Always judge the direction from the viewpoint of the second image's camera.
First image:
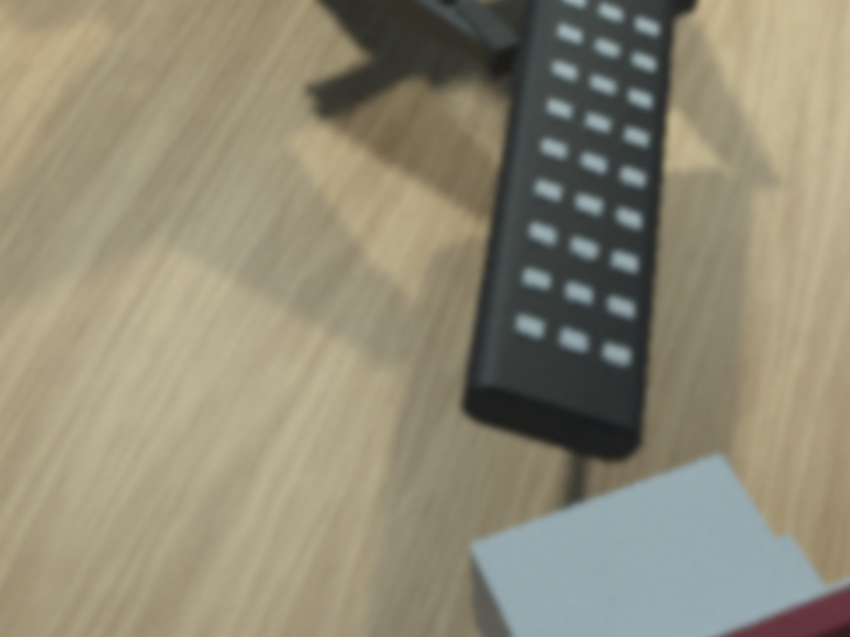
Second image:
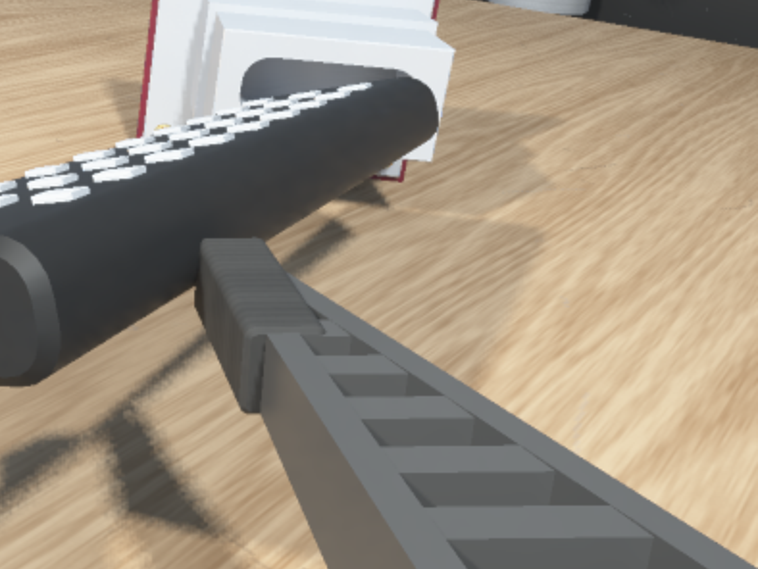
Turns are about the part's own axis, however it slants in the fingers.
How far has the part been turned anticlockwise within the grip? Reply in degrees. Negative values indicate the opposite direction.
13

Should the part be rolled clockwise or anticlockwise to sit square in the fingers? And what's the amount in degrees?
13 deg clockwise
